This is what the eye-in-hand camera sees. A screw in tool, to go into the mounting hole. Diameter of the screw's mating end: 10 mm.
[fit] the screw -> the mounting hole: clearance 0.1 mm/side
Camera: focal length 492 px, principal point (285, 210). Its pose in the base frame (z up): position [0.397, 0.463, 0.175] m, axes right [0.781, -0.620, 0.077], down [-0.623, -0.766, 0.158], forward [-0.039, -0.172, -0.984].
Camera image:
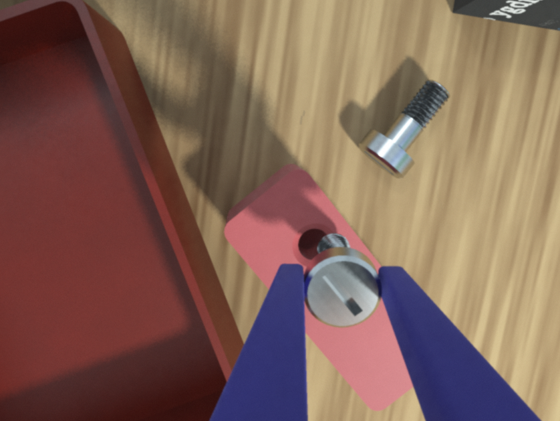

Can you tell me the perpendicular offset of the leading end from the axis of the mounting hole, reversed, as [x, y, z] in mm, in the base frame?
[-4.1, 2.8, 0.0]
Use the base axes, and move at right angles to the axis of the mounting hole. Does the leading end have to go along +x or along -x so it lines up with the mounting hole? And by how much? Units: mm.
4.1 mm -x
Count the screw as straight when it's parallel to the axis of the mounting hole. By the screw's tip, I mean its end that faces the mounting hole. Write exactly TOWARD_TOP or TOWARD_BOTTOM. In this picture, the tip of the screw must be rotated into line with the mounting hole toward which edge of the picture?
TOWARD_BOTTOM
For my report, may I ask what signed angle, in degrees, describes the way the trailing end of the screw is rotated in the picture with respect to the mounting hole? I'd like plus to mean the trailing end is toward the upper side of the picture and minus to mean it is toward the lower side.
-7°
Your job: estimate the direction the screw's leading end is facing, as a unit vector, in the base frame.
[0.15, 0.03, -0.99]
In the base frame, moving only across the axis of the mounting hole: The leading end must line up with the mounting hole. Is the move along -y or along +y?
+y
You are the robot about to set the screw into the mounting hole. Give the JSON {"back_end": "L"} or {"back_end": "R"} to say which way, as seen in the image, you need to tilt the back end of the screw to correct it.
{"back_end": "R"}
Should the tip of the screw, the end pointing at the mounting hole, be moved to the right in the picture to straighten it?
No
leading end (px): (333, 248)
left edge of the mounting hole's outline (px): (298, 246)
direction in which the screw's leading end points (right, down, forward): [0.02, -0.27, 0.96]
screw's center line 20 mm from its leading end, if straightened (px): (346, 266)
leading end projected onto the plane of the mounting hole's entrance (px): (330, 244)
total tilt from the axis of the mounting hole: 9°
